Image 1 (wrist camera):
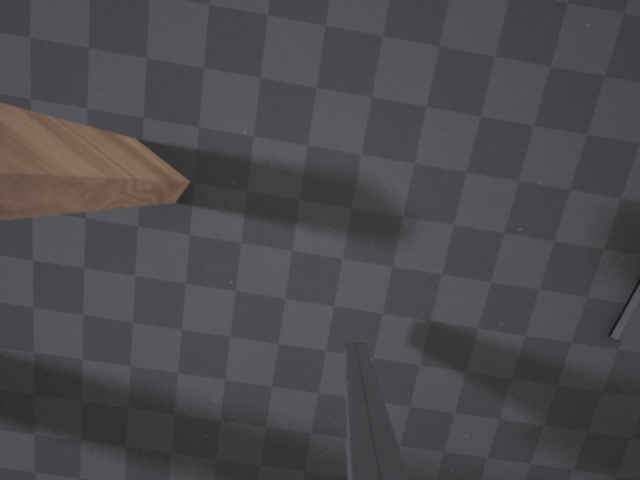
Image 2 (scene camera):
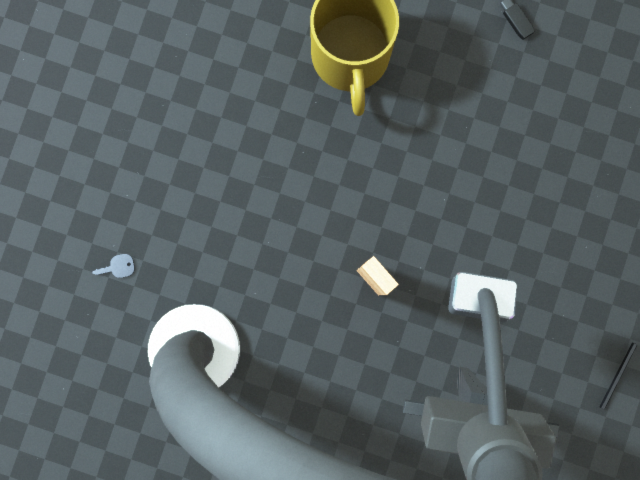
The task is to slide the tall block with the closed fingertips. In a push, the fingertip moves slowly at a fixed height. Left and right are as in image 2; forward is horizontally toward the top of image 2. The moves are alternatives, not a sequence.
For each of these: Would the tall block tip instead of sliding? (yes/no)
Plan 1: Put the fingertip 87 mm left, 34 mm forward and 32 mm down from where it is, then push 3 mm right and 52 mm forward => no
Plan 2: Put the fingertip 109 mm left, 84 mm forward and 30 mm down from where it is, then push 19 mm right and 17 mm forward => no
